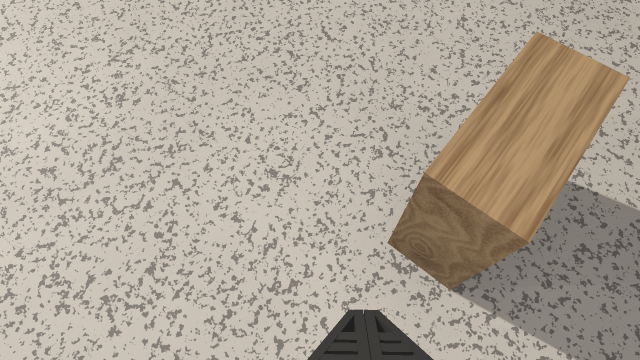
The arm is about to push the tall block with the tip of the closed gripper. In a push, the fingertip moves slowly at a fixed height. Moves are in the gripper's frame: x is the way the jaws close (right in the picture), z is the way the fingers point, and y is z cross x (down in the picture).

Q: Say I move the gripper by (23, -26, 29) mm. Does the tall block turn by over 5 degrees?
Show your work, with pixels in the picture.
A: The push goes from (362, 320) to (434, 182).
In the picture, it goes mostly up.
The center of mass is at (488, 173). Projected to the push's height, it's at (513, 145).
The push's line passes left of the center of mass.
Pushing up, left of the center of mass, turns it clockwise.
Answer: Yes
